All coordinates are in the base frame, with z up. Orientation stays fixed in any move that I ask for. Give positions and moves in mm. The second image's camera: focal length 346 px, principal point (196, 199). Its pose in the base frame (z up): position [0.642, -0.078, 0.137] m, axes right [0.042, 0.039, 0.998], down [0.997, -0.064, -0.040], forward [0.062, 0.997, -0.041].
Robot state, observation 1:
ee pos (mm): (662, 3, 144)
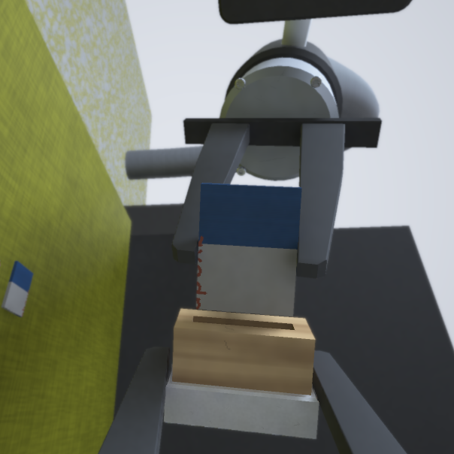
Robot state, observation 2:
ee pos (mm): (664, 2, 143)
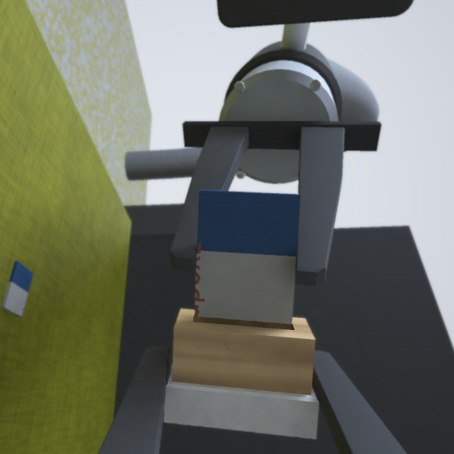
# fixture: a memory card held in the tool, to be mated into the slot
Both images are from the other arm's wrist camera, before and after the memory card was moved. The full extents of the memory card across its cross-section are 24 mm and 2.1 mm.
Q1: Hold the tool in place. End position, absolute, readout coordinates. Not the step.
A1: (664, 2, 143)
